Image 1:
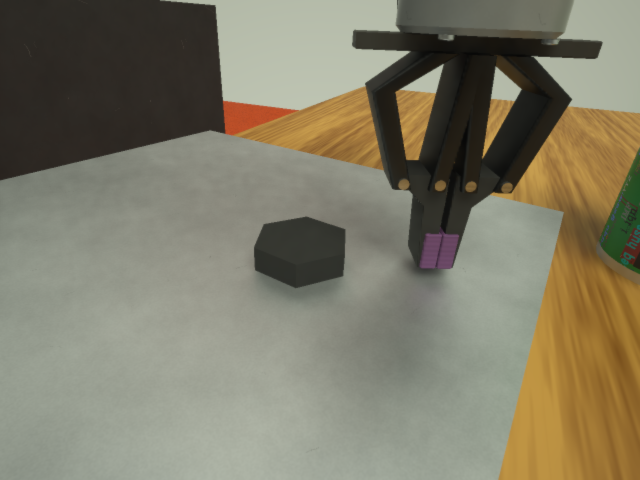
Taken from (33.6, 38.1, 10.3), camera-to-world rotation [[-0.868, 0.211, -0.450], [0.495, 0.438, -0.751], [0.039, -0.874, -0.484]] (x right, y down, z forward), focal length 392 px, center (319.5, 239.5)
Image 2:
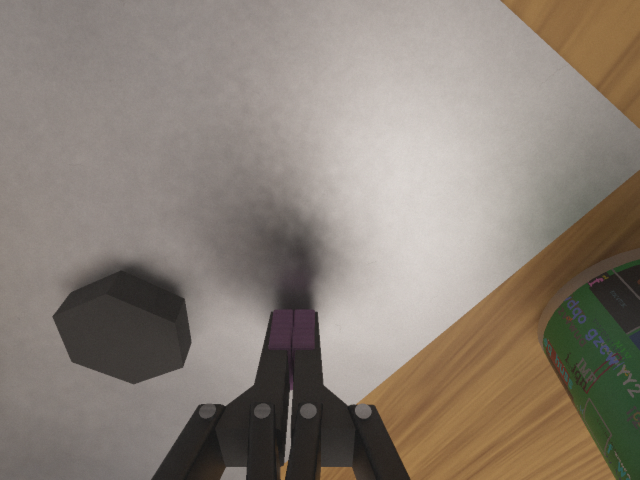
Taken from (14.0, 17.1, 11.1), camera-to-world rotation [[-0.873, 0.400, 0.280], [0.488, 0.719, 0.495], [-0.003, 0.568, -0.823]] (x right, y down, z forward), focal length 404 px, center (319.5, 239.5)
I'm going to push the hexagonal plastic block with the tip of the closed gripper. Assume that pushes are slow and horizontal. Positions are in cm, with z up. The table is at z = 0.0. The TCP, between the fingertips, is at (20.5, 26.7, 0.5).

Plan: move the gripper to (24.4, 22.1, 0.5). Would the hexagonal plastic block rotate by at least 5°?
Yes

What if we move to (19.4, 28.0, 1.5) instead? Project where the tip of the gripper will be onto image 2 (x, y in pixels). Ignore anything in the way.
(337, 364)
